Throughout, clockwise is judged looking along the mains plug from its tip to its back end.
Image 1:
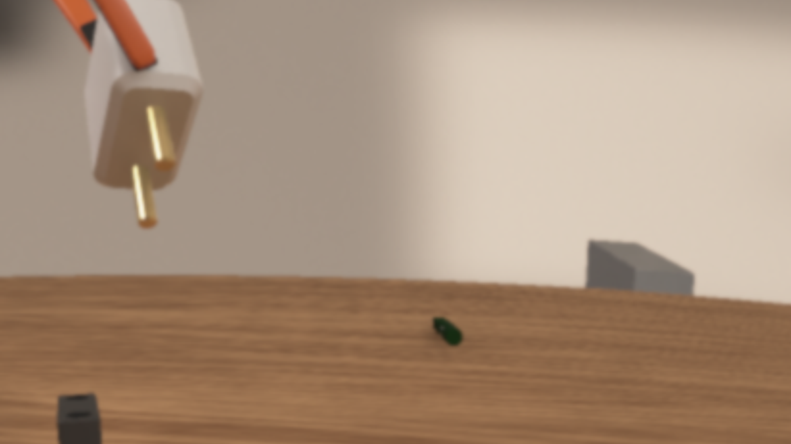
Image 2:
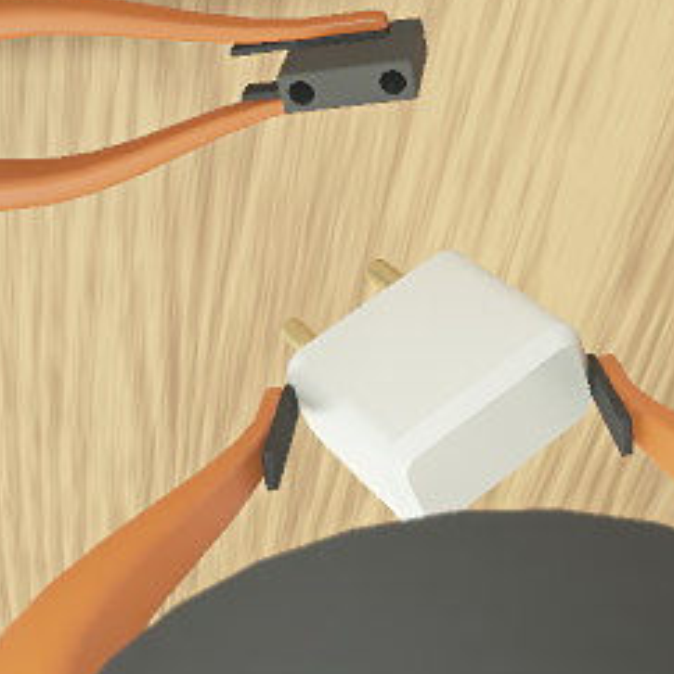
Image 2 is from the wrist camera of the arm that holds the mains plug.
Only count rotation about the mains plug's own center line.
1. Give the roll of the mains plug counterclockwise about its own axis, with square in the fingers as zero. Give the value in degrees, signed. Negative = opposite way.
-14
